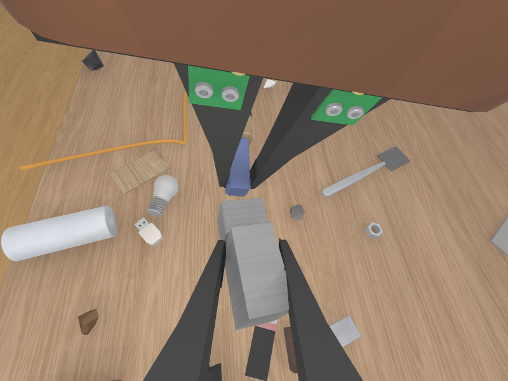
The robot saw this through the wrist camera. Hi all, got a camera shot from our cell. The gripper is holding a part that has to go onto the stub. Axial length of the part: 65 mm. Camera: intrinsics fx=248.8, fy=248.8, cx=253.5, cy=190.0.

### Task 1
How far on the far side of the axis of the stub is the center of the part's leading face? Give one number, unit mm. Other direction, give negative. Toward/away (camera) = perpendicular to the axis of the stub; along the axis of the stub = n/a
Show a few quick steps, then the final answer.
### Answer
Leading end at [238, 210], stub at [237, 192]
Gap along the axis ≈ 15.0 mm
Pushed straight on, it lands at [238, 189]
Its miss has a component of 2.7 px towards the camera
Scale that way ≈ 0.67 px/mm
Offset = 2.7 / 0.67 = 4.0 mm
Answer: -4.0
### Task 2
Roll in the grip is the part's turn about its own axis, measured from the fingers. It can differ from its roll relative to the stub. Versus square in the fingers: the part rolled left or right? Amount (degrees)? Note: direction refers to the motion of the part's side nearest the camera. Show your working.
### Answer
Across its leading end, its midline runs from [218, 212] to [257, 208]
Square in the fingers, that would run from [218, 214] to [258, 206]
So it's rolled about 12° right
Answer: 12° right
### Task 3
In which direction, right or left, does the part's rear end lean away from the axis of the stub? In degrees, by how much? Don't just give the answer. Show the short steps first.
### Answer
Leading end at [238, 210]
50 mm back along its center line: [256, 289]
If it were straight, that would be at [240, 293]
The difference has a component of 16.2 px right
At about 1.82 px/mm, that's 16.2 / 1.82 = 8.9 mm
Its rear end leans asin(8.9 / 50) = 10° that way, so its leading end points left
Answer: 10° right
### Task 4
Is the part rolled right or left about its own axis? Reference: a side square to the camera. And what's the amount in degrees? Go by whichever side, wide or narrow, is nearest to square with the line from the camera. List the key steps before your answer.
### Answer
Across its leading end, its midline runs from [218, 212] to [257, 208]
Square to the camera, that would run from [218, 214] to [258, 205]
So it's rolled about 15° right
Answer: 15° right
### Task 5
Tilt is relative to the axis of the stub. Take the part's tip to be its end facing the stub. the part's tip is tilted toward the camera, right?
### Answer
no
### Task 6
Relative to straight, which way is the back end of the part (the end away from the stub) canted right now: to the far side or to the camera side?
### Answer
Camera side
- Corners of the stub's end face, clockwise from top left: [230, 187], [248, 189], [244, 196], [227, 195]
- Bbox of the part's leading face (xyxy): [216, 197, 262, 221]
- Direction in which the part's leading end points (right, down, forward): [-0.22, -0.82, 0.53]
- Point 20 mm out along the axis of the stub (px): [238, 219]
